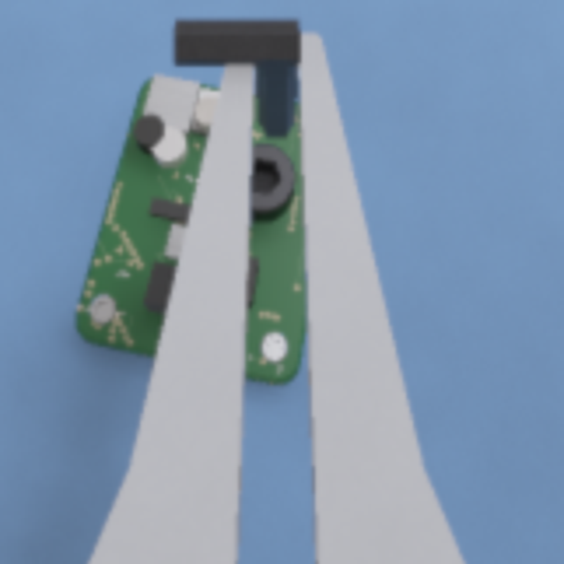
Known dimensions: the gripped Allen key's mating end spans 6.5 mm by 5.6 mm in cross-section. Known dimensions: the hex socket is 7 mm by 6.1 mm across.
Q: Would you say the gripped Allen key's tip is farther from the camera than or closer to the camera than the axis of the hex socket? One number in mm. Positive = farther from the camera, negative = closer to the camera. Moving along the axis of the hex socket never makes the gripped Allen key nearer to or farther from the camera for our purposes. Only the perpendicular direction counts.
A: -2
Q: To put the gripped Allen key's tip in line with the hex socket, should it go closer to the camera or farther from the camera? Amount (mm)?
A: Farther, 2 mm
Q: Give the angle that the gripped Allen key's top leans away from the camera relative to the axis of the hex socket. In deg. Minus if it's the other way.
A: -5
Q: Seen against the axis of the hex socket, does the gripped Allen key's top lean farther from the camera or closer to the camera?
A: Closer
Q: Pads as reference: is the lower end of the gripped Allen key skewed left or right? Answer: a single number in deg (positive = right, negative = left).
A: 0
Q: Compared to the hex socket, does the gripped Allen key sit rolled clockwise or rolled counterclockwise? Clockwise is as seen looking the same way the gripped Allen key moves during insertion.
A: Counterclockwise
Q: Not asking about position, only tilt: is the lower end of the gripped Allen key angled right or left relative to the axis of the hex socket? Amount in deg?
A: Right, 1°
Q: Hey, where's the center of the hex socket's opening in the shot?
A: (263, 176)
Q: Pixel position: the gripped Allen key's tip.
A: (276, 122)
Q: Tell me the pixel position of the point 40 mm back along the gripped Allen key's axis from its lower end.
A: (276, 43)
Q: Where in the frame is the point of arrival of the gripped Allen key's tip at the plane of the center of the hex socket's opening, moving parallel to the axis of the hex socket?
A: (274, 189)
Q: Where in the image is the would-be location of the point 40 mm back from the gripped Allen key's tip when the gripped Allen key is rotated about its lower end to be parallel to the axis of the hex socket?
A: (279, 19)
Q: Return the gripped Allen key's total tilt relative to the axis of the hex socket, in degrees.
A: 5°
